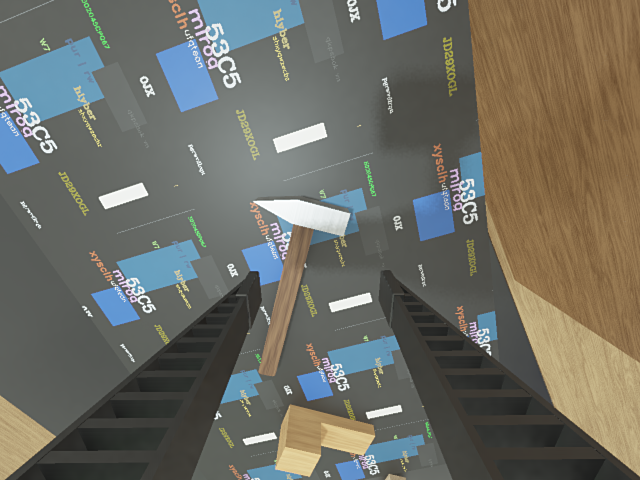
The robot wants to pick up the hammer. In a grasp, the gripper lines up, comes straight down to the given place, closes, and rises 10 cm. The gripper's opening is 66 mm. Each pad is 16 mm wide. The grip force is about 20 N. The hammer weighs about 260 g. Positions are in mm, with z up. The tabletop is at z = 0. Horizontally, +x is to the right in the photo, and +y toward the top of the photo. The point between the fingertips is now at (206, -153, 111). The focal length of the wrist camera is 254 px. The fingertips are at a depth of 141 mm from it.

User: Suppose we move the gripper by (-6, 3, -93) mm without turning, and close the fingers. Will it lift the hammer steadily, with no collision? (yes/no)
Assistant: no
